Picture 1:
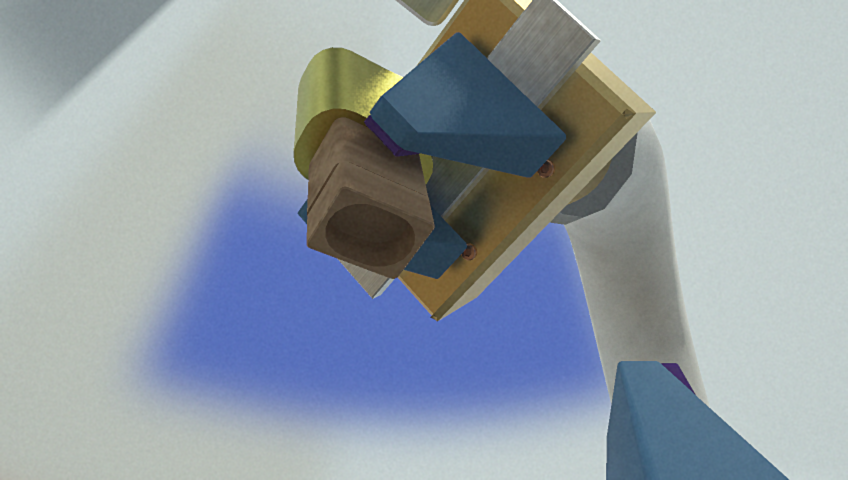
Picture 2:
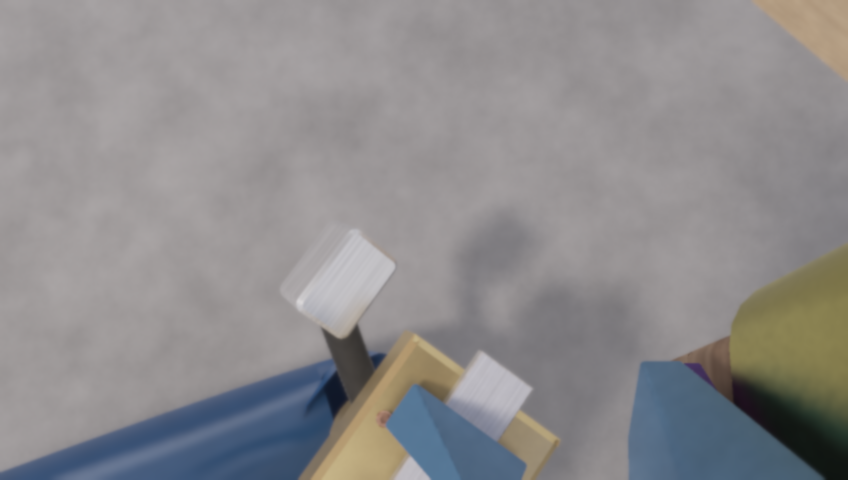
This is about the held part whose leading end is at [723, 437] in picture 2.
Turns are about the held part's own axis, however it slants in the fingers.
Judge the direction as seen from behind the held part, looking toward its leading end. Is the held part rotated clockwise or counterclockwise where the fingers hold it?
Clockwise
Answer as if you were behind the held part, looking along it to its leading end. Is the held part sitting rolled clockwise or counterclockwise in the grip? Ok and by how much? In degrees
4° clockwise
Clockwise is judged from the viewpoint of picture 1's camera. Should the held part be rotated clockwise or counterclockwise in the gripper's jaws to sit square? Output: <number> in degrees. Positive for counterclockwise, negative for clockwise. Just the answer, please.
-4
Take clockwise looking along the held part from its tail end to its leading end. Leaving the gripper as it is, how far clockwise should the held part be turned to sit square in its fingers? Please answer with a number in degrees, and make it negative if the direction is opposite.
-4
